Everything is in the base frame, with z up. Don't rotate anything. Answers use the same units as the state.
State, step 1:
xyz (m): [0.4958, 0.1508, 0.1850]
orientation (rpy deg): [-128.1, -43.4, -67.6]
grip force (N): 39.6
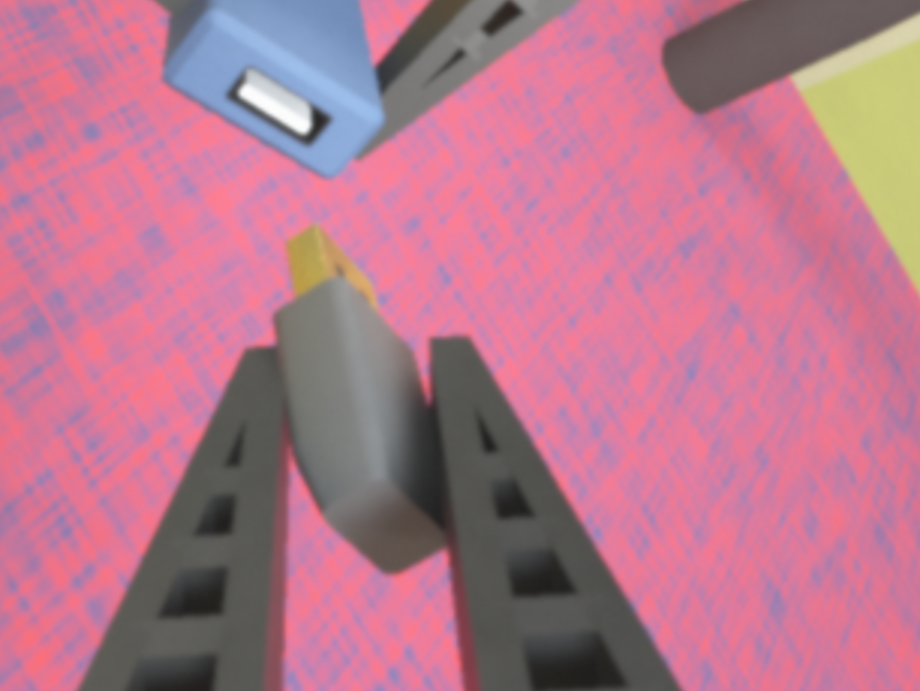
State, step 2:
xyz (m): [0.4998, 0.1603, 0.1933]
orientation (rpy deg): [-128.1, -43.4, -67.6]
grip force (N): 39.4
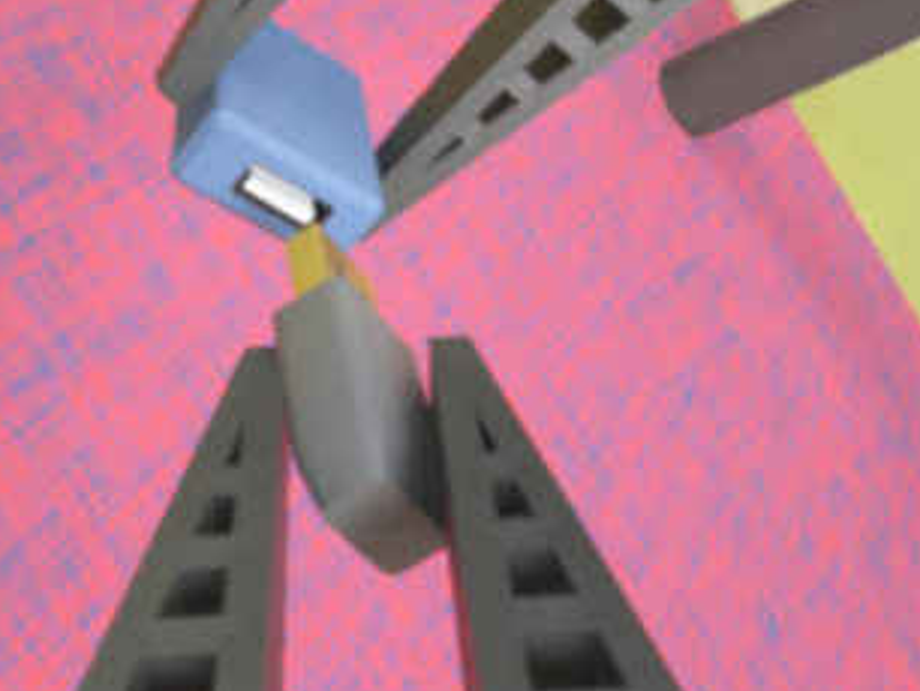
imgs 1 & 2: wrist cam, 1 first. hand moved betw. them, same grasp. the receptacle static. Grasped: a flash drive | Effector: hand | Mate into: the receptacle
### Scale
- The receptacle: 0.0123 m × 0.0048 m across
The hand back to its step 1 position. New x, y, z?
[0.4958, 0.1508, 0.1850]

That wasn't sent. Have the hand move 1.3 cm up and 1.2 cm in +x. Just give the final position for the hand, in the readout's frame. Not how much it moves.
[0.5118, 0.1603, 0.2063]
